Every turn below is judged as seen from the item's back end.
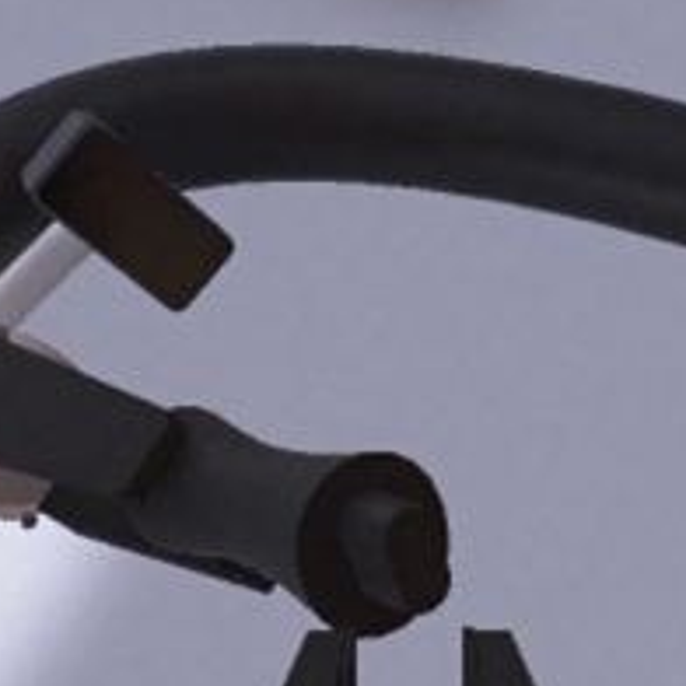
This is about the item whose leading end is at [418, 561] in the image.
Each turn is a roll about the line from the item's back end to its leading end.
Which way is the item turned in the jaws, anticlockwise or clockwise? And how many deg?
30 degrees anticlockwise
